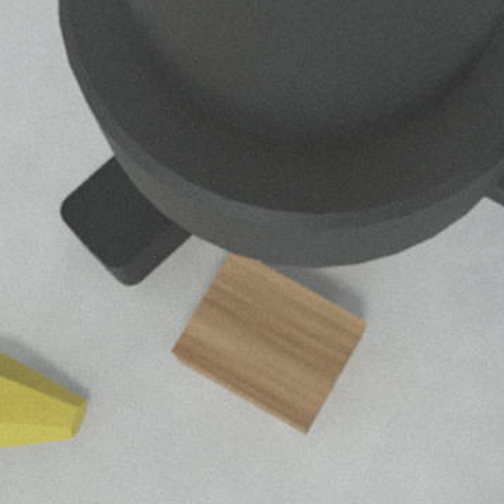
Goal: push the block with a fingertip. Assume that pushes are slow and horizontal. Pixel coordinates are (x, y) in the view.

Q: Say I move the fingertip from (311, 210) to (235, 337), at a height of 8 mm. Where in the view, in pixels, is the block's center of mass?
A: (270, 343)

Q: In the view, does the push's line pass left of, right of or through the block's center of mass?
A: Left of it

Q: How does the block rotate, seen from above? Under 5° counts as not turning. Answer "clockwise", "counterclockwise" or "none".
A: counterclockwise
